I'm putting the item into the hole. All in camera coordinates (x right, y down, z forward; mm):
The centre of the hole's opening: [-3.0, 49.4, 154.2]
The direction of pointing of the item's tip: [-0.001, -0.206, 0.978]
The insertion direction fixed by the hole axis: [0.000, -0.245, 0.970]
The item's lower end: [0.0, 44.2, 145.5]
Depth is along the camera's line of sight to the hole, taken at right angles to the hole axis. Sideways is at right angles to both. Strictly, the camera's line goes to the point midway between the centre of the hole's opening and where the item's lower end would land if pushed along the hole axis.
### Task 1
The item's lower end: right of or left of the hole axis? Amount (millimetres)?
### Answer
right, 2.9 mm
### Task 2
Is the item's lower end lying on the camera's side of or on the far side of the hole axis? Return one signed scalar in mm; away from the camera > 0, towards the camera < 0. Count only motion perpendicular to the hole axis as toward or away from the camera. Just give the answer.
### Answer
-7.2
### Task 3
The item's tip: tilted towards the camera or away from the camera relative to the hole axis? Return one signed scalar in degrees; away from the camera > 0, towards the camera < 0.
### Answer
+2
